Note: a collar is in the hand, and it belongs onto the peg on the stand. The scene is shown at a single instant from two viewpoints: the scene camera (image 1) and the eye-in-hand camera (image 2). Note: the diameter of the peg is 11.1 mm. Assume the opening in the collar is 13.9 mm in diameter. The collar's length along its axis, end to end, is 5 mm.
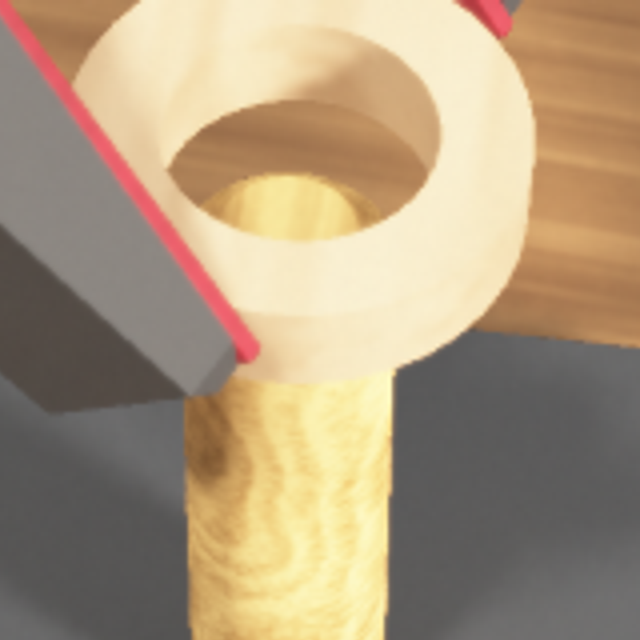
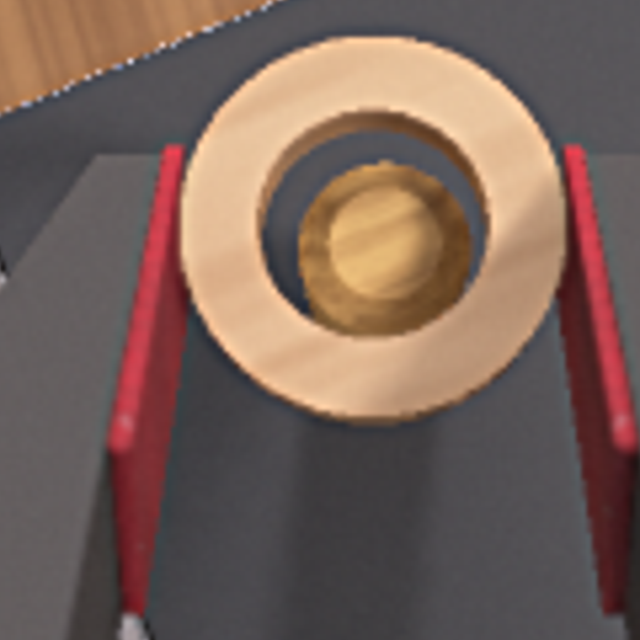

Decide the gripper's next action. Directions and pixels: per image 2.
It's lined up and straight, so slide it straight on.
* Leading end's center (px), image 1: (297, 205)
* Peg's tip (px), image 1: (287, 230)
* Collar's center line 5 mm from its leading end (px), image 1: (299, 138)
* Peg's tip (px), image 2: (385, 244)
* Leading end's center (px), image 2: (373, 239)
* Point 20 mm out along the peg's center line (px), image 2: (387, 185)
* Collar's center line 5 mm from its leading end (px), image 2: (373, 224)
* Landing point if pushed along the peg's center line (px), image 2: (373, 242)
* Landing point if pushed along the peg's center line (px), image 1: (297, 221)
